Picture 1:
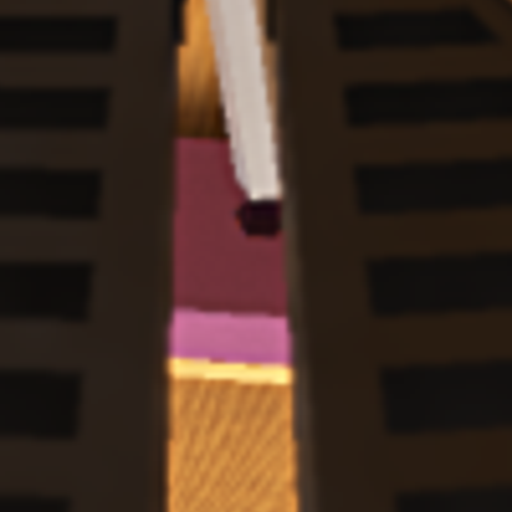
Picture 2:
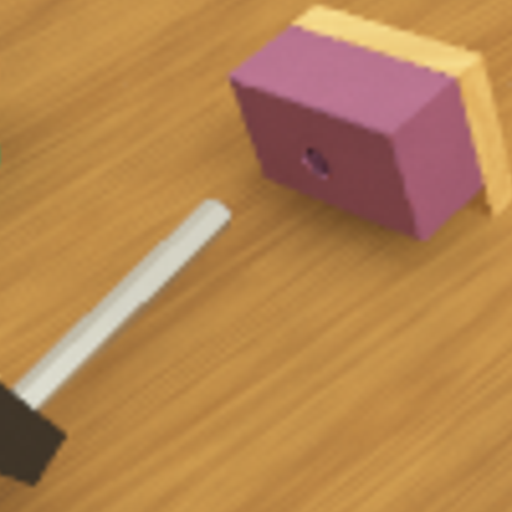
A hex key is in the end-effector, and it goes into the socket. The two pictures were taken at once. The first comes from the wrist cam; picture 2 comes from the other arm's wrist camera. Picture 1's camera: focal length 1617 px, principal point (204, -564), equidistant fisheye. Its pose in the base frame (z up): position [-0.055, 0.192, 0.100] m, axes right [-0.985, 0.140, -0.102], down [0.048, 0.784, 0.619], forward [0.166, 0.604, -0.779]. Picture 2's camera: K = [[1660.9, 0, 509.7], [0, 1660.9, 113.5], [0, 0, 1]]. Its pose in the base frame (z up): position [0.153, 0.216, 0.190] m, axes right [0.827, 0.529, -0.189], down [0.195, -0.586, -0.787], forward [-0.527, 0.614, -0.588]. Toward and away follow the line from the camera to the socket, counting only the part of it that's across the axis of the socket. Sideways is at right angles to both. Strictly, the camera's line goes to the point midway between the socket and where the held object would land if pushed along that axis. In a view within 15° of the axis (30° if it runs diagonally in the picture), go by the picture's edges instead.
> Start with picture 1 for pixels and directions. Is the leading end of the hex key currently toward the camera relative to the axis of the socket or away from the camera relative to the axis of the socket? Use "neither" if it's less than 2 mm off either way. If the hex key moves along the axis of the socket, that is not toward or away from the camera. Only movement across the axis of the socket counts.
toward
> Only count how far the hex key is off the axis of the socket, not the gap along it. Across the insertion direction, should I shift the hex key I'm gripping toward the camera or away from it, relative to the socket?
I should shift it away from the camera.
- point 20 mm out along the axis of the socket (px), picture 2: (236, 231)
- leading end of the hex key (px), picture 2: (220, 210)
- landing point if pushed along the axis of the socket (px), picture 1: (266, 251)
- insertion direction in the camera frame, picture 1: [0.04, 0.79, 0.62]
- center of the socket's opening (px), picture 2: (316, 162)
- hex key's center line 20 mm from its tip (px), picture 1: (251, 84)
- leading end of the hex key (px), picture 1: (265, 178)
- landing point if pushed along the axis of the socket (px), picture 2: (304, 139)
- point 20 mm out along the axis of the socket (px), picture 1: (260, 141)
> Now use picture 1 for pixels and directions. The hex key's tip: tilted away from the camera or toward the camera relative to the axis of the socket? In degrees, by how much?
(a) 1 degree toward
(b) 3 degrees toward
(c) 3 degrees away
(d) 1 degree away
b
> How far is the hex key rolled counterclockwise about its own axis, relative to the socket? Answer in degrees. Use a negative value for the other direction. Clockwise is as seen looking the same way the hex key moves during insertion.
6
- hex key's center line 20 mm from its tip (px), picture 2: (139, 290)
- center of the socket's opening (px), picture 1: (262, 214)
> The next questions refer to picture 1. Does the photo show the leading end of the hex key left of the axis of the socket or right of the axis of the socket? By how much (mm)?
0 mm
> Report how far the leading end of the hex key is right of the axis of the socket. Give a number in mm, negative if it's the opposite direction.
0
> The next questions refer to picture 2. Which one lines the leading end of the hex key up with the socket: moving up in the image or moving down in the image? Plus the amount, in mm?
4 mm down
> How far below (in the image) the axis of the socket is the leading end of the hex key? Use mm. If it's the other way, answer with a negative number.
-4
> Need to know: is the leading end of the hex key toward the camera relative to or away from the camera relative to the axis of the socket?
toward
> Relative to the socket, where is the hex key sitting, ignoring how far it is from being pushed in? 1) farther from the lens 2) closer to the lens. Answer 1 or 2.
2
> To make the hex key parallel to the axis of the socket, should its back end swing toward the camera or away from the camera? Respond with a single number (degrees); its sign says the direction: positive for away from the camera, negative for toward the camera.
1
